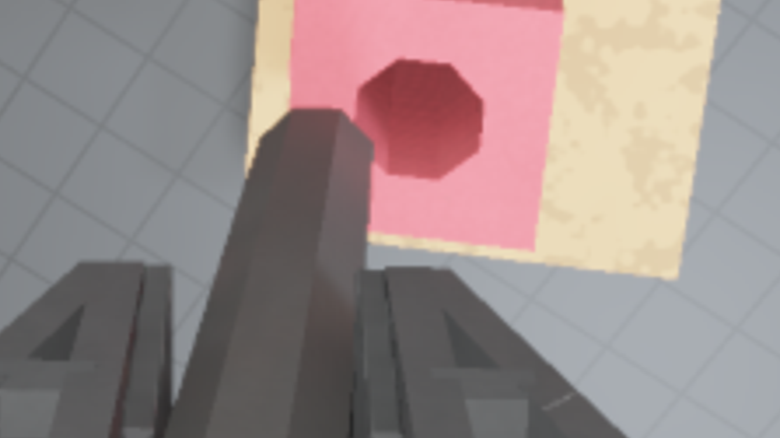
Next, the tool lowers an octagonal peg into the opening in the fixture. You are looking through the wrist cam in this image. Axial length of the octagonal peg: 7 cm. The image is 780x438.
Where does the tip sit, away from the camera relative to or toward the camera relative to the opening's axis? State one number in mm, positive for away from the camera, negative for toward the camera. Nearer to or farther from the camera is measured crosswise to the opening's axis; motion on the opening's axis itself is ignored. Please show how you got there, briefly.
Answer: Tip at (315, 163), opening at (418, 119)
Gap along the axis ≈ 6.5 mm
Pushed straight in, it lands at (321, 128)
Its miss has a component of 19.4 px away from the camera
Scale that way ≈ 10.87 px/mm
Offset = 19.4 / 10.87 = 1.8 mm
So: 1.8
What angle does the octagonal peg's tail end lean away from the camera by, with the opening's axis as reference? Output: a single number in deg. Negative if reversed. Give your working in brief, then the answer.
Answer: Tip at (315, 163)
30 mm back along its center line: (289, 298)
If it were straight, that would be at (282, 374)
The difference has a component of 72.6 px toward the camera
At about 13.63 px/mm, that's 72.6 / 13.63 = 5.3 mm
Its tail end leans asin(5.3 / 30) = 10° that way, so its tip points away from the camera
So: -10
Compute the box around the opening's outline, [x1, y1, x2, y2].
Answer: [353, 58, 484, 179]
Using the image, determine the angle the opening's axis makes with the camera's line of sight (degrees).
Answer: 25°
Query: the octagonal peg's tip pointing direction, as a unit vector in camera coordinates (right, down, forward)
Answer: [0.09, -0.09, 0.99]
